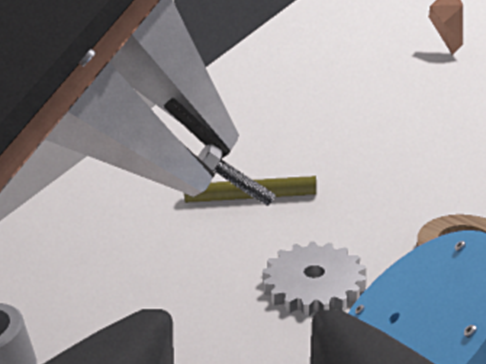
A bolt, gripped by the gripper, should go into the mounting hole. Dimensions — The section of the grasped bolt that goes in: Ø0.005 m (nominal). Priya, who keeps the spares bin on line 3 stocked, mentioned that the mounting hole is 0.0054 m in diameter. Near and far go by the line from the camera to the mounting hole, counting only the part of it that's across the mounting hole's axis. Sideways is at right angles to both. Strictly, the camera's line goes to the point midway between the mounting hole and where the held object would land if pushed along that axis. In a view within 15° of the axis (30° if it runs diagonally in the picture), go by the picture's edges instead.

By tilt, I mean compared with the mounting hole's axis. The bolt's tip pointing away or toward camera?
away
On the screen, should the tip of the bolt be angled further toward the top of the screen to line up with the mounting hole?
No
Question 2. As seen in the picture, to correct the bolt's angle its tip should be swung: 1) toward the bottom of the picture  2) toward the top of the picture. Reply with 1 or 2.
1
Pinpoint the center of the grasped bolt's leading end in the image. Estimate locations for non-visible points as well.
[270, 200]
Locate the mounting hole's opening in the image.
[394, 318]
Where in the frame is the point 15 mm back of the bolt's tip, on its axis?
[234, 176]
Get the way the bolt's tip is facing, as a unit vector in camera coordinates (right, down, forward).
[0.76, 0.46, 0.46]
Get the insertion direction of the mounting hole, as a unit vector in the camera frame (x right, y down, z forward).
[0.69, 0.61, 0.38]
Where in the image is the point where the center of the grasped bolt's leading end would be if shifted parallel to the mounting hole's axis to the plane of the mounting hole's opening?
[395, 316]
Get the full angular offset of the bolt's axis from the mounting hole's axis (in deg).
10
